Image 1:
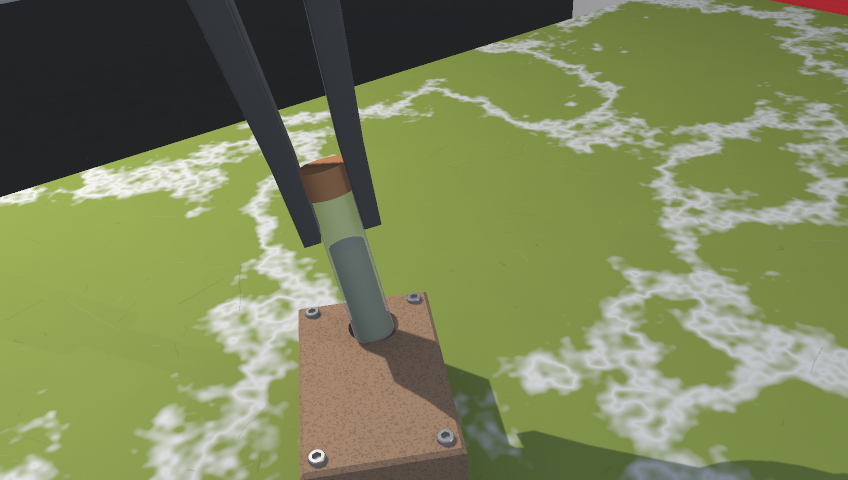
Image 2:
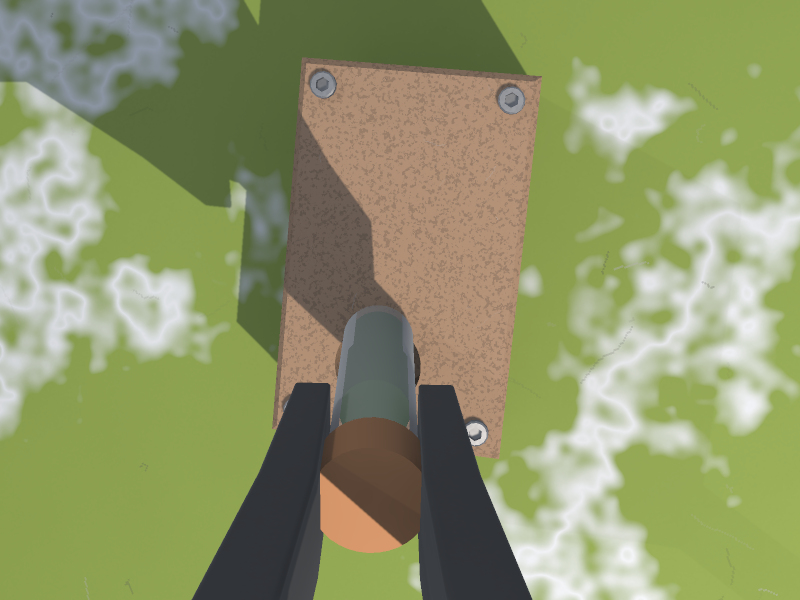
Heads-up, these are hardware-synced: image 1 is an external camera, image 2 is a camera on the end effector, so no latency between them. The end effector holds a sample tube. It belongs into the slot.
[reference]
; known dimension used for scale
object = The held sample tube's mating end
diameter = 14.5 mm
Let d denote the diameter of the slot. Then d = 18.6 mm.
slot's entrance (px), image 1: (373, 325)
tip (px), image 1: (375, 333)
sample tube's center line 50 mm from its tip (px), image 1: (334, 206)
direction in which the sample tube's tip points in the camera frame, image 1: [0.25, 0.89, 0.37]
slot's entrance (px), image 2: (377, 365)
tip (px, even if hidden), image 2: (378, 336)
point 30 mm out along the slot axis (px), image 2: (351, 395)
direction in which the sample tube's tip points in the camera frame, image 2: [0.00, -0.34, 0.94]
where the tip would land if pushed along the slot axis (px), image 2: (379, 334)
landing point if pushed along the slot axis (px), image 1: (375, 337)
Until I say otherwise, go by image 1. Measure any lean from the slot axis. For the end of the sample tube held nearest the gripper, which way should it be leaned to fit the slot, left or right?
right
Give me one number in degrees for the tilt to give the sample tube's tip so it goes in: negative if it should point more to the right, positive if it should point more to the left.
+9.2°
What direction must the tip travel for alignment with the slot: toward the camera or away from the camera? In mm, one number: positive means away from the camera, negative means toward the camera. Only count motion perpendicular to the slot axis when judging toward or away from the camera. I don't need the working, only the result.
+7
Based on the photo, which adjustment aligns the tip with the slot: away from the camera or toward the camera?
away
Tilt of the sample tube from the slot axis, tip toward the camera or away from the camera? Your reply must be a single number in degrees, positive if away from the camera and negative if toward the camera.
-12.4
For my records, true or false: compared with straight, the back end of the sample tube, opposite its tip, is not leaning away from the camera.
False
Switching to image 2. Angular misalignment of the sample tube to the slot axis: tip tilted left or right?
left
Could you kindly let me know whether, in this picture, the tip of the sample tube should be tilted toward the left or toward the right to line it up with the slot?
The tip should be tilted toward the right.
